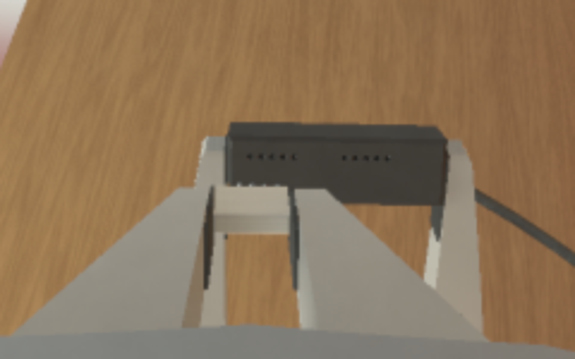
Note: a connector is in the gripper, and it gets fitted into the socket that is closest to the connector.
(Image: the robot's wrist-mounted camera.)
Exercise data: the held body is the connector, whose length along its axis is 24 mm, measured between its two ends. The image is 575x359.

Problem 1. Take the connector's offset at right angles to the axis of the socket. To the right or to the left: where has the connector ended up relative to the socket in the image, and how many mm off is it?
To the left, 4.3 mm
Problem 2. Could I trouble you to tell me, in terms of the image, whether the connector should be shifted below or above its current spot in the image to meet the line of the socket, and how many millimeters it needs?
Below, 1.0 mm
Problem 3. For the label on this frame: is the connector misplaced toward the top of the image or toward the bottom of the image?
Top
